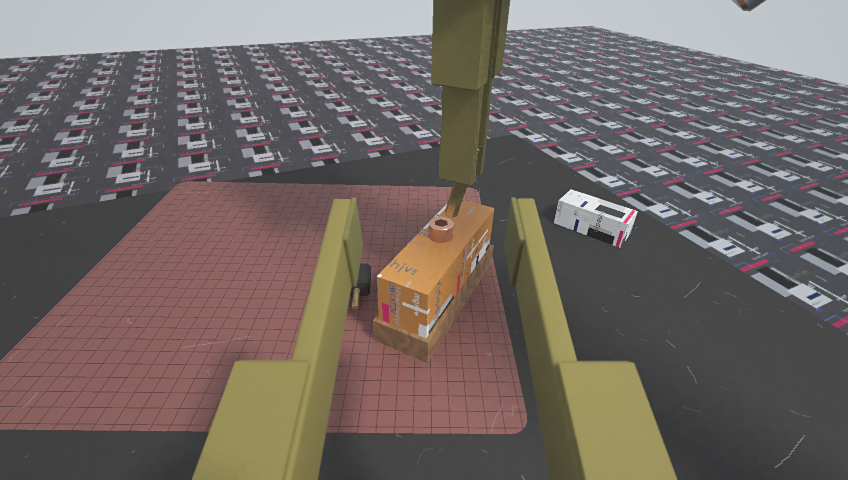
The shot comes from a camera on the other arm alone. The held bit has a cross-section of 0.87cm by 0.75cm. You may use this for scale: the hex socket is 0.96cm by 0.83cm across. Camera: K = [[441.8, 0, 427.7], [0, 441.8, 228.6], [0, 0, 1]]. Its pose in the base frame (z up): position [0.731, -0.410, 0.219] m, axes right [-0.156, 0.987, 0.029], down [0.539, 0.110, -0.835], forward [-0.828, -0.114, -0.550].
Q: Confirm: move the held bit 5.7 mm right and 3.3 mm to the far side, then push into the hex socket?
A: No. That move goes the wrong way. Swing the held bit's rear end 12.0° left and 2.3° to the far side, pivoting on its lower end. Twist it 3.0° clockwise, as seen from its rear end. Shift the held bit 5.7 mm left and 3.3 mm to the far side. Then push it straight in.
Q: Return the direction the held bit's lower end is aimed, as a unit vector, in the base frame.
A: [-0.02, -0.21, -0.98]
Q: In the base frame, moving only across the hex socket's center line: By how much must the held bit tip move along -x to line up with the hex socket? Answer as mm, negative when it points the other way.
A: +2.7
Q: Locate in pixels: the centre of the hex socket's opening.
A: (441, 222)
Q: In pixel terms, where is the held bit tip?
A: (450, 214)
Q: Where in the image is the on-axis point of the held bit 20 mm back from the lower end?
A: (459, 188)
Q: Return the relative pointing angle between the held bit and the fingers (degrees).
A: 12.4°
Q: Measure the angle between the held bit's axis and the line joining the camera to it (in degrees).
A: 57.4°
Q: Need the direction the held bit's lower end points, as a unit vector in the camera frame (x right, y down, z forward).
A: [-0.23, 0.78, 0.58]
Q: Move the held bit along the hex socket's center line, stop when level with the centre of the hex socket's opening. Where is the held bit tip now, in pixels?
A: (449, 226)
